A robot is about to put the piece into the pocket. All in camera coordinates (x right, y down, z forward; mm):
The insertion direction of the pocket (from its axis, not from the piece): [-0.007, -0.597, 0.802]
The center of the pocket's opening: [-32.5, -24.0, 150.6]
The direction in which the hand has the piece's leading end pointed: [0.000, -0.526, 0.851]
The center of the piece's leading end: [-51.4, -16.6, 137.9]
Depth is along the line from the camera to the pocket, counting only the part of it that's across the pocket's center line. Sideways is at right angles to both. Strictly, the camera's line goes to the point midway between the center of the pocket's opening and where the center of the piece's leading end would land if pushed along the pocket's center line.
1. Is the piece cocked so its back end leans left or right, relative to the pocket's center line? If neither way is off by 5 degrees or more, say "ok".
ok
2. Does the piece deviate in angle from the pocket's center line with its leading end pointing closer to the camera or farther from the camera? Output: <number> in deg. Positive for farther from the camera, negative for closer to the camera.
4.1
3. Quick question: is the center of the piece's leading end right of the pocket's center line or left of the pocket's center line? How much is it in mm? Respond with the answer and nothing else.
17.2 mm left
